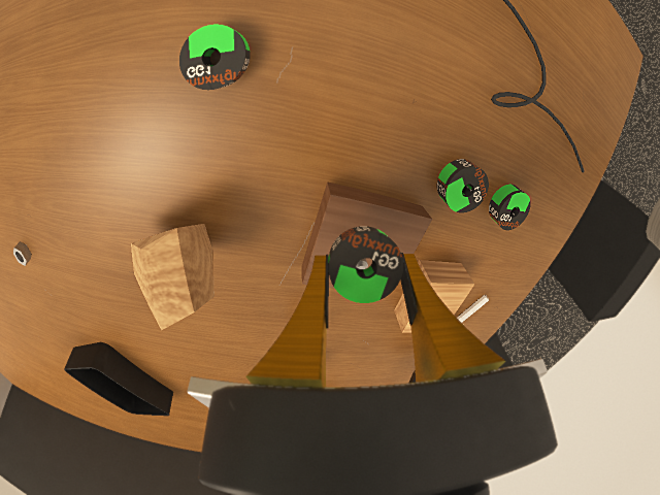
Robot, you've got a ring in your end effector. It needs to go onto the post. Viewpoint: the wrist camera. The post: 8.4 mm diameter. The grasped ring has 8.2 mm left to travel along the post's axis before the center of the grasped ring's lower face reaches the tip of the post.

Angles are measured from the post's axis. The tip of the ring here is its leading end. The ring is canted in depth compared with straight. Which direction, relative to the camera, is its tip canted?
Away from the camera
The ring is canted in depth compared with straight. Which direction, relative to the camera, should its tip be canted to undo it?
Toward the camera
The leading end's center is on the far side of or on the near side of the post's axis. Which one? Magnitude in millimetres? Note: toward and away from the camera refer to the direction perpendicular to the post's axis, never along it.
Near side, 13.1 mm
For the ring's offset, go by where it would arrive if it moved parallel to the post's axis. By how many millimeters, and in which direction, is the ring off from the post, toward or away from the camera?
13.1 mm toward the camera
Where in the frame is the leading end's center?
(362,260)
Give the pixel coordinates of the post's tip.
(360,269)
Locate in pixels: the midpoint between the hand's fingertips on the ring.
(364,261)
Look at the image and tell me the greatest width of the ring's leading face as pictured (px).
68 px
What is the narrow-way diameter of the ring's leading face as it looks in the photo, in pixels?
65 px
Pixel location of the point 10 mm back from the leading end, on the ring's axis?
(365,266)
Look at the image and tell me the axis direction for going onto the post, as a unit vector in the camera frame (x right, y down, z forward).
[-0.11, -0.60, 0.79]
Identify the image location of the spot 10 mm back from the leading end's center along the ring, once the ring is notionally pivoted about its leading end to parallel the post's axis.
(367,274)
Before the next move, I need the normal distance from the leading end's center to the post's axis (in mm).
13.3 mm
